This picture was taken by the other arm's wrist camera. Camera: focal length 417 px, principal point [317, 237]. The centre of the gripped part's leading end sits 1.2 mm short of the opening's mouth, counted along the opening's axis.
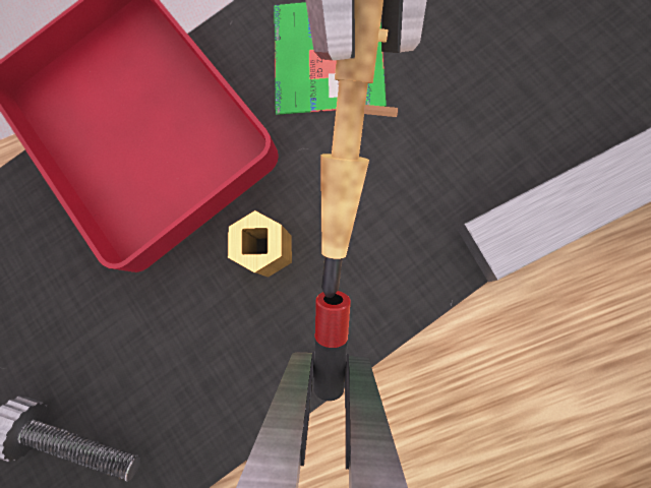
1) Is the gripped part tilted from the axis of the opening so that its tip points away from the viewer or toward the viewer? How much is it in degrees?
9° toward

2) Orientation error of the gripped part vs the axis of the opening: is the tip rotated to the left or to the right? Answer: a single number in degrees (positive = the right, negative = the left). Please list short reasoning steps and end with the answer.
Tip at [329, 295]
50 mm back along its center line: [349, 119]
If it were straight, that would be at [337, 122]
The difference has a component of 12.2 px to the right
At about 4.04 px/mm, that's 12.2 / 4.04 = 3.0 mm
Its back end leans asin(3.0 / 50) = 3° that way, so its tip points to the left
Answer: -3

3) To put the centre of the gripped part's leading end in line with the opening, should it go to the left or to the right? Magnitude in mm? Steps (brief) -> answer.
Tip at [329, 295], opening at [333, 299]
Gap along the axis ≈ 1.2 mm
Pushed straight in, it lands at [329, 298]
Its miss has a component of 4.3 px to the left
Scale that way ≈ 3.4 px/mm
Offset = 4.3 / 3.4 = 1.3 mm
Answer: 1.3 mm right
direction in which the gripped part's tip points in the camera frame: [-0.09, 0.95, 0.31]
